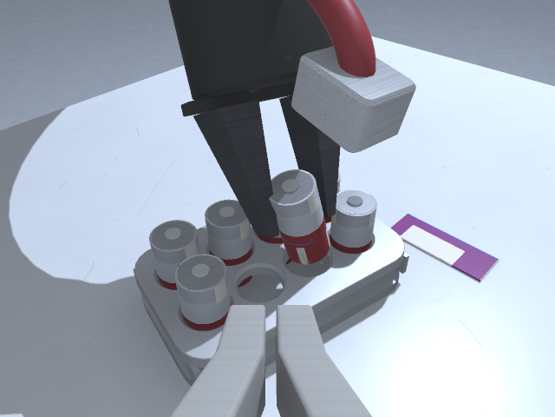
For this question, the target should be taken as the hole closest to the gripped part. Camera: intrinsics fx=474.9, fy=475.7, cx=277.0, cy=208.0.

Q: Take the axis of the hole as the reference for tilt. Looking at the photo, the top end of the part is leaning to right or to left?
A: left

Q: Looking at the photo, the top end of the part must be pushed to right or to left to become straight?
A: right

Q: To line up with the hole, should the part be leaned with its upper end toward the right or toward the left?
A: Its upper end should be leaned toward the right.

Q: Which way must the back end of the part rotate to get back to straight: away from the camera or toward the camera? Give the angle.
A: Away from the camera, 9.1°

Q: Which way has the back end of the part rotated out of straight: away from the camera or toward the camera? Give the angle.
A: Toward the camera, 9.1°
